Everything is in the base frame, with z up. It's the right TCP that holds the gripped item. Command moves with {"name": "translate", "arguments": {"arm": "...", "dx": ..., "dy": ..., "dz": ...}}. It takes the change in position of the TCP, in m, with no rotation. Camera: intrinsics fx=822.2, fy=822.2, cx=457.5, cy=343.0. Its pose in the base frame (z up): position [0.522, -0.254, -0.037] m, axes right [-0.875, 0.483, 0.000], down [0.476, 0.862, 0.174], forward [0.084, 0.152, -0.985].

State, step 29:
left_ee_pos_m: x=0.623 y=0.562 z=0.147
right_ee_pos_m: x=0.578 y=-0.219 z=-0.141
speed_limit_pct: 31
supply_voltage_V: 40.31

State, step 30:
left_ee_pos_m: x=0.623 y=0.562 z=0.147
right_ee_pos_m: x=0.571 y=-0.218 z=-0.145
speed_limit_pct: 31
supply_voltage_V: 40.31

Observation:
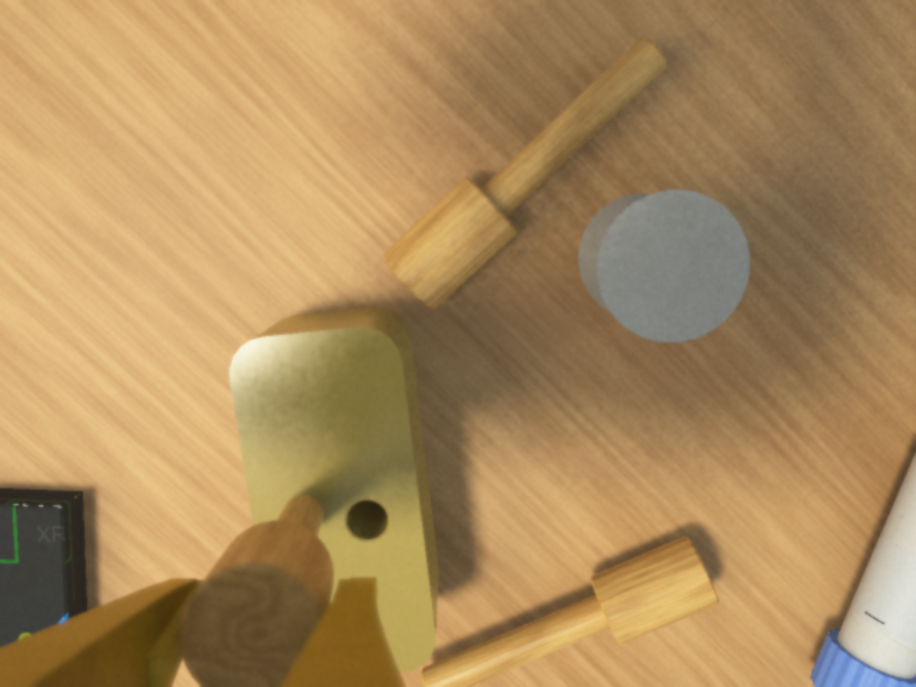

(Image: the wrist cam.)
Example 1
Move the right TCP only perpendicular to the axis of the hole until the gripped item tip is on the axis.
{"name": "translate", "arguments": {"arm": "right", "dx": -0.011, "dy": 0.008, "dz": 0.000}}
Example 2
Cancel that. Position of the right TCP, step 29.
x=0.578 y=-0.219 z=-0.141
